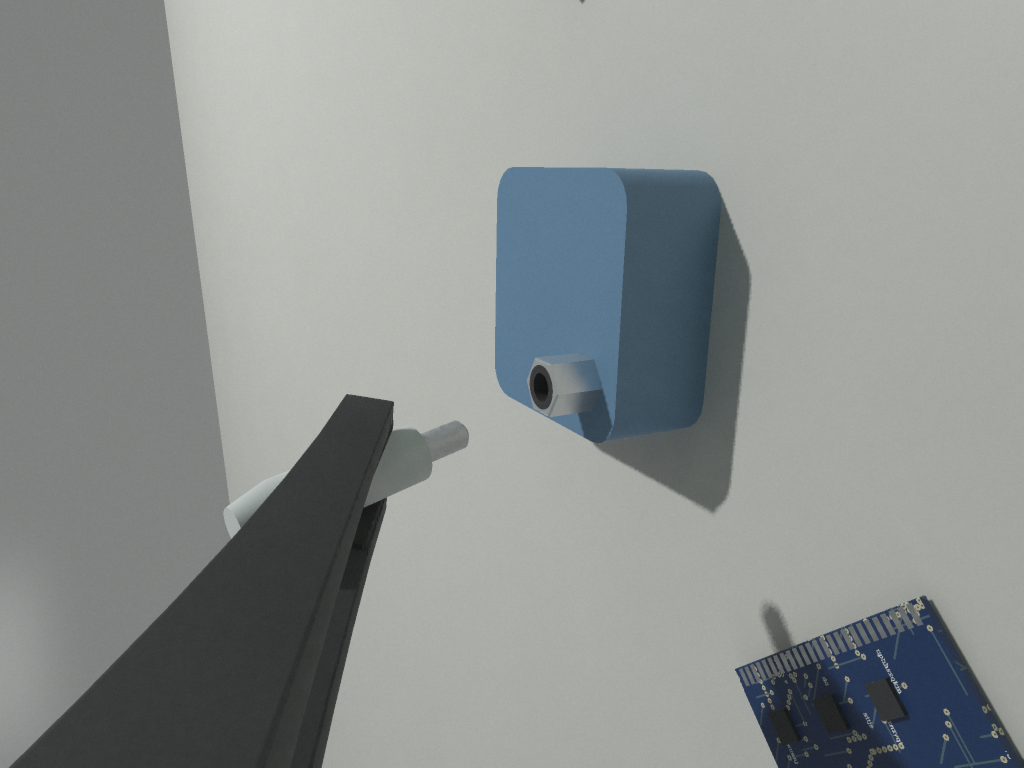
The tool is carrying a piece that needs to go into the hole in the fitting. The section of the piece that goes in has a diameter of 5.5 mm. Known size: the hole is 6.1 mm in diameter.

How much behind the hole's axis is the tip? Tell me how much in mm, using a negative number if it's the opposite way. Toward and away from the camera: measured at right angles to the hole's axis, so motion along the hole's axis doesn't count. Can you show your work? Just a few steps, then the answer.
Tip at [462, 432], hole at [541, 387]
Gap along the axis ≈ 23.2 mm
Pushed straight in, it lands at [567, 416]
Its miss has a component of 21.7 px toward the viewer
Scale that way ≈ 2.47 px/mm
Offset = 21.7 / 2.47 = 8.8 mm
=> -8.8
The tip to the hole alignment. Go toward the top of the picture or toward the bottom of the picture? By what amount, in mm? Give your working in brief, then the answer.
Tip at [462, 432], hole at [541, 387]
Gap along the axis ≈ 23.2 mm
Pushed straight in, it lands at [567, 416]
Its miss has a component of 32.9 px toward the bottom of the picture
Scale that way ≈ 4.85 px/mm
Offset = 32.9 / 4.85 = 6.8 mm
=> 6.8 mm up
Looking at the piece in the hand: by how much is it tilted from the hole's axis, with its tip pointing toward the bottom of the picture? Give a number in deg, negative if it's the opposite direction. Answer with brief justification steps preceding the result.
Tip at [462, 432]
30 mm back along its center line: [319, 492]
If it were straight, that would be at [301, 457]
The difference has a component of 35.7 px toward the bottom of the picture
At about 6.04 px/mm, that's 35.7 / 6.04 = 5.9 mm
Its back end leans asin(5.9 / 30) = 11° that way, so its tip points toward the top of the picture
=> -11
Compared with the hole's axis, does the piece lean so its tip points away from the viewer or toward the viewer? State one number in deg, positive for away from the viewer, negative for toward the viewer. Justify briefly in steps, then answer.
If it were straight, the piece would be seen about 67° from end-on
It's seen about 57° from end-on
Its back end leans 67 - 57 = 10° toward the viewer, so its tip points away from the viewer
=> 10
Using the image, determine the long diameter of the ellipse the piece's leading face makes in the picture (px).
20
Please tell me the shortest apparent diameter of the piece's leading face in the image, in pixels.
11
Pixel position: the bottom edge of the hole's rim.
[543, 401]
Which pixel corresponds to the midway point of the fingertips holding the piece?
[368, 449]
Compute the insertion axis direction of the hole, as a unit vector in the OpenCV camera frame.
[0.88, -0.11, 0.46]
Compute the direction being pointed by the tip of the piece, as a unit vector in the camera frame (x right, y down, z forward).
[0.74, -0.28, 0.62]
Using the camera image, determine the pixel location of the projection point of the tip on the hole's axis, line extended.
[440, 400]
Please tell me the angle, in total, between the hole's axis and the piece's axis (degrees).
16
